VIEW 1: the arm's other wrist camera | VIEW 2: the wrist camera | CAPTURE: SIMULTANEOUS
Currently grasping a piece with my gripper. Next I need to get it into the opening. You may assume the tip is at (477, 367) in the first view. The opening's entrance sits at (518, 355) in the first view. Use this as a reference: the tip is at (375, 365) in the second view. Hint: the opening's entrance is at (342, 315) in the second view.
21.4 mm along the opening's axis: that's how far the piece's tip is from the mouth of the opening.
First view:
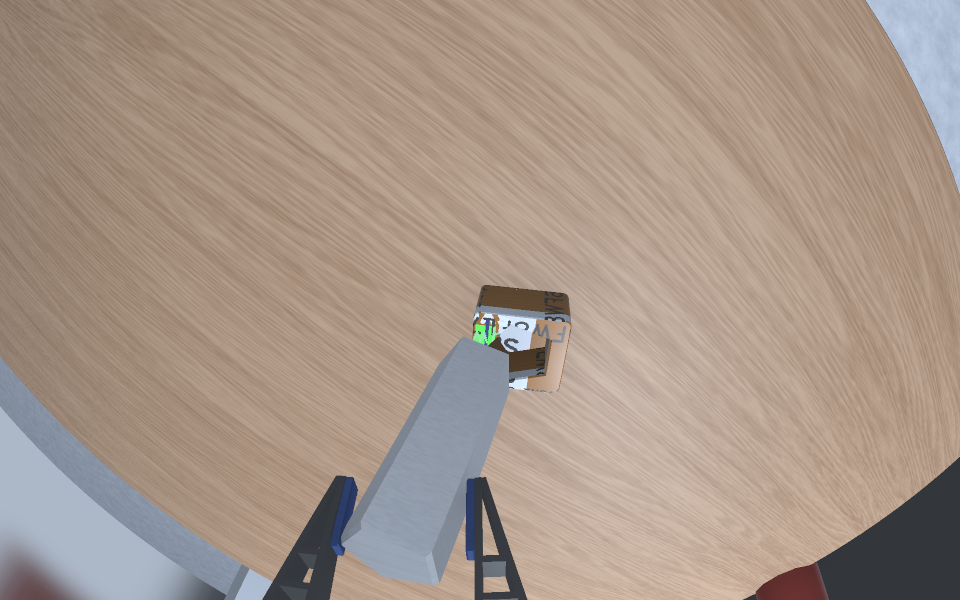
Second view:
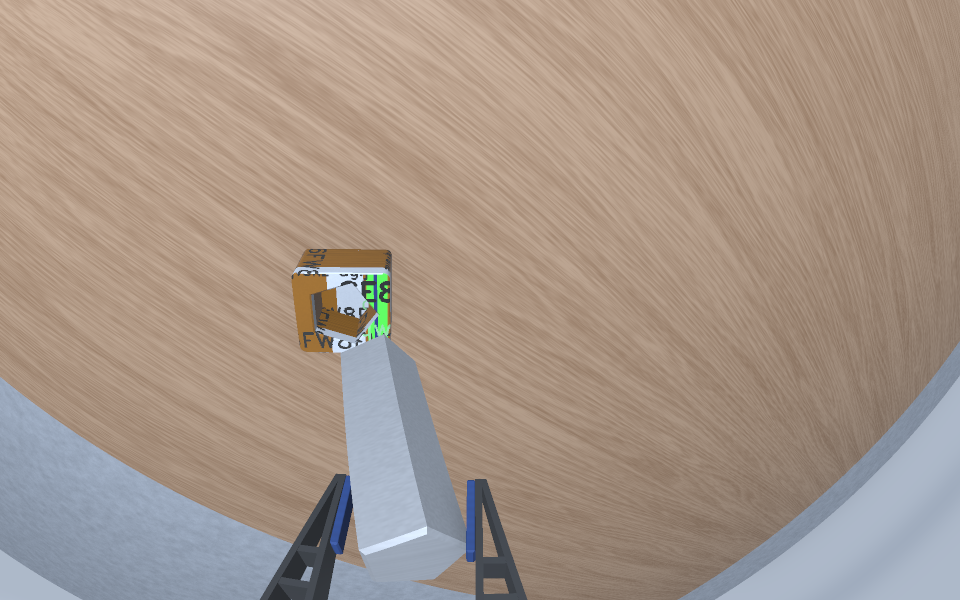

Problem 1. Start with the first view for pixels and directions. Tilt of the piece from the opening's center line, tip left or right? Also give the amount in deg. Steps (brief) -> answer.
Tip at (477, 367)
50 mm back along its center line: (429, 472)
If it were straight, that would be at (454, 476)
The difference has a component of 25.6 px left
At about 3.61 px/mm, that's 25.6 / 3.61 = 7.1 mm
Its tail end leans asin(7.1 / 50) = 8° that way, so its tip points right
=> Right, 8°
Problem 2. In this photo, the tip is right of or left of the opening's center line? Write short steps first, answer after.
Tip at (477, 367), opening at (518, 355)
Gap along the axis ≈ 21.4 mm
Pushed straight in, it lands at (484, 335)
Its miss has a component of 36.5 px left
Scale that way ≈ 2.48 px/mm
Offset = 36.5 / 2.48 = 14.7 mm
=> Left
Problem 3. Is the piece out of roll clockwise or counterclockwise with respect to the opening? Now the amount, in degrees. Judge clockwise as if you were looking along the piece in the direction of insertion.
Counterclockwise, 5°
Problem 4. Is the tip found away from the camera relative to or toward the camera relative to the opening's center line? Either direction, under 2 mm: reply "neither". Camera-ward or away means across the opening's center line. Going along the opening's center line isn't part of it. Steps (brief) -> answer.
The first view: tip at (477, 367), opening at (518, 355)
The second view: tip at (375, 365), opening at (342, 315)
Let g be the gap along the axis, d the offset away from the first view's camera, and s the offset to the right in the first view
s ≈ -14.7 mm
In the first view it looks 5.7 mm out along the axis: 0.59 g + 0.81 d + 0.06 s = 5.7
In the second view it looks 14.9 mm out along the axis: 0.53 g - 0.83 d + 0.18 s = 14.9
Solving: g = 21.4 mm, d = -7.5 mm
=> Toward
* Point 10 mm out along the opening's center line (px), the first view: (517, 370)
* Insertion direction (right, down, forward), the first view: [0.13, -0.49, 0.86]
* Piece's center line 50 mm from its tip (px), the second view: (394, 470)
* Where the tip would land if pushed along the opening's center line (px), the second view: (378, 332)
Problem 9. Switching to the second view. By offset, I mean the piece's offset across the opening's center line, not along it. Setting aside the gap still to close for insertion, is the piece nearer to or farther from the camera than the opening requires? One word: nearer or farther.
farther
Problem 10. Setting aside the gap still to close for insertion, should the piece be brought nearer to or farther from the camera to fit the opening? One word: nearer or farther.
nearer
